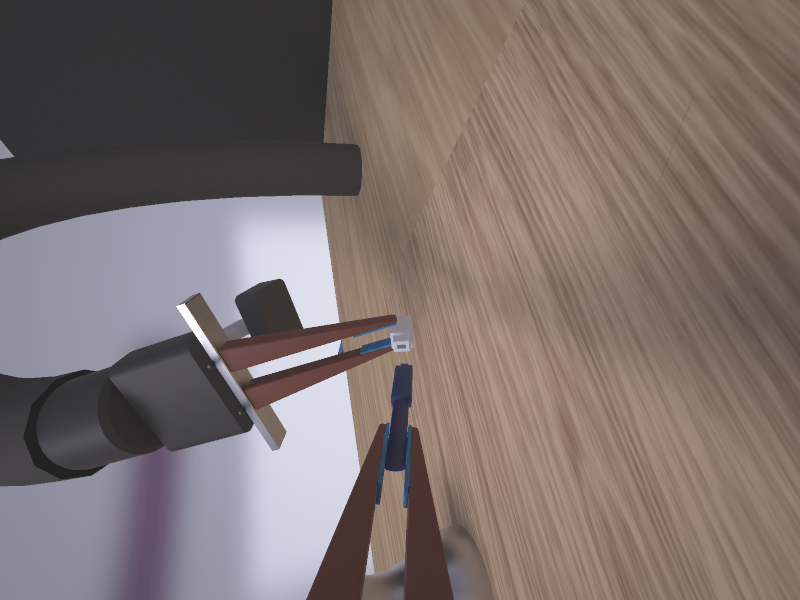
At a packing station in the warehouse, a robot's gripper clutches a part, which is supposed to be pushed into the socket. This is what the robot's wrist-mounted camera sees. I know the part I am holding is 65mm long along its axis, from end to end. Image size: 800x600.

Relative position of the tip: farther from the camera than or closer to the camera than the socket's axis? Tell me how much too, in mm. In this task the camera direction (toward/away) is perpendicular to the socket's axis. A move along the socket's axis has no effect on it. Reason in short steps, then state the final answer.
Tip at (404, 365), socket at (401, 346)
Gap along the axis ≈ 7.9 mm
Pushed straight in, it lands at (404, 355)
Its miss has a component of 8.9 px farther from the camera
Scale that way ≈ 1.69 px/mm
Offset = 8.9 / 1.69 = 5.3 mm
So: 5.3 mm farther

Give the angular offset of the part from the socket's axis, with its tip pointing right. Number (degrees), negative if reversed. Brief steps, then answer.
Tip at (404, 365)
50 mm back along its center line: (398, 434)
If it were straight, that would be at (403, 449)
The difference has a component of 5.3 px left
At about 2.89 px/mm, that's 5.3 / 2.89 = 1.8 mm
Its rear end leans asin(1.8 / 50) = 2° that way, so its tip points right
So: 2

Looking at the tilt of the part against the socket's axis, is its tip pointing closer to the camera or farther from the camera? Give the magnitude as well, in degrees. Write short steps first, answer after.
If it were straight, the part would be seen about 35° from end-on
It's seen about 28° from end-on
Its rear end leans 35 - 28 = 7° closer to the camera, so its tip points farther from the camera
So: 7° farther

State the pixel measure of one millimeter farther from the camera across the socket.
1.7

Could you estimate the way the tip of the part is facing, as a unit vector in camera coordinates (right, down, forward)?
[0.07, -0.27, 0.96]

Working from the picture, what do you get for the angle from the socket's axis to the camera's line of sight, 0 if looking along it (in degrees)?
32

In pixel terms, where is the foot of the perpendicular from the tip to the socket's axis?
(401, 355)

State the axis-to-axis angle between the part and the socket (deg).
8
